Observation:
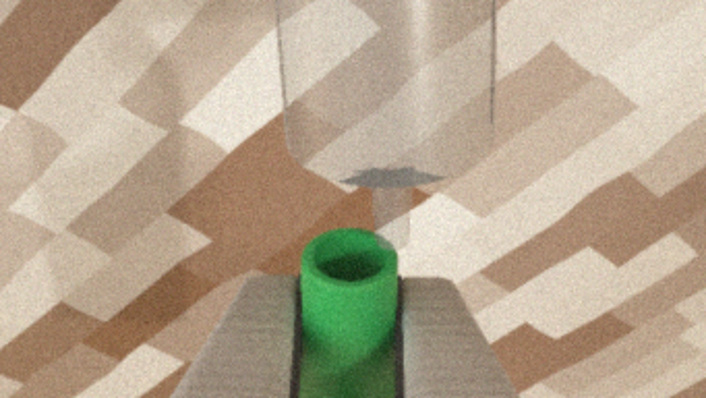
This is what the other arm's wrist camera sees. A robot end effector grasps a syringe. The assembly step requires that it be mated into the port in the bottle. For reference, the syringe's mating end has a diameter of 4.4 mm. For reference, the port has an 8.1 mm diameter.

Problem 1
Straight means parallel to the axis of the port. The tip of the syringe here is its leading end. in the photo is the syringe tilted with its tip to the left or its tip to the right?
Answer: right
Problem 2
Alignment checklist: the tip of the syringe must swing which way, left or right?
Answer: left
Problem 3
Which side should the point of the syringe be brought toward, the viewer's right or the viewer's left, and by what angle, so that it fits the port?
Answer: The viewer's left, 3°
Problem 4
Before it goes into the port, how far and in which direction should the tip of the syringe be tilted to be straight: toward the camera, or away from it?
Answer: 5° away from the camera
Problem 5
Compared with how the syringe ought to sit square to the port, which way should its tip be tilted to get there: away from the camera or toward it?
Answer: Away from the camera
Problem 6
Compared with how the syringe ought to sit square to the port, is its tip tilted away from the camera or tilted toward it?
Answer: Toward it
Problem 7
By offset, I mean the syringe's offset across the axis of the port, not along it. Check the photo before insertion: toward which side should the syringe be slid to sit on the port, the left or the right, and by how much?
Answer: The left, 5 mm
